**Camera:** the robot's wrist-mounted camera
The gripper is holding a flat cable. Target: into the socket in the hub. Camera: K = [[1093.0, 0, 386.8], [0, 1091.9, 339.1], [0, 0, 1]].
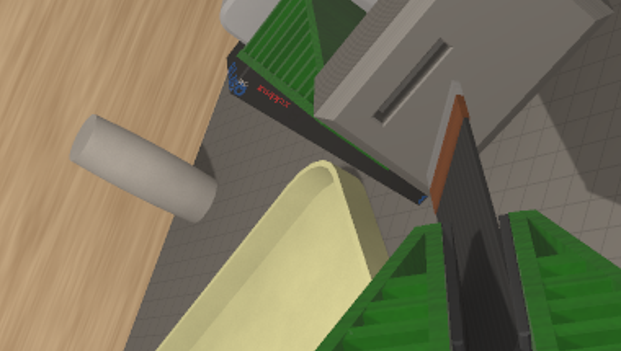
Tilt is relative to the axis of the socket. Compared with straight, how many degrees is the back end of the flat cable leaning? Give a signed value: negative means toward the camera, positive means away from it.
+3°

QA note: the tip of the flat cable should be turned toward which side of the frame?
Right

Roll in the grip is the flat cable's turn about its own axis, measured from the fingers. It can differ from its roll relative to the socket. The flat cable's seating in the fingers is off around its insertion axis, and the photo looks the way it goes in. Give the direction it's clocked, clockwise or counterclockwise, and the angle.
clockwise, 21°

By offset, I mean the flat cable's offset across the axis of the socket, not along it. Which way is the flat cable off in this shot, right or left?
It's off to the right.

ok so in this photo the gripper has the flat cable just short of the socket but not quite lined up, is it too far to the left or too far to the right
too far to the right

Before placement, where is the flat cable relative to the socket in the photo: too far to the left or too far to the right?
It's too far to the right.

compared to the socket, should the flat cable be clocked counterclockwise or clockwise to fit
clockwise

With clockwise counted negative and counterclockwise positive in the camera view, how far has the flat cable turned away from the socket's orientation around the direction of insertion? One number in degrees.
+27°
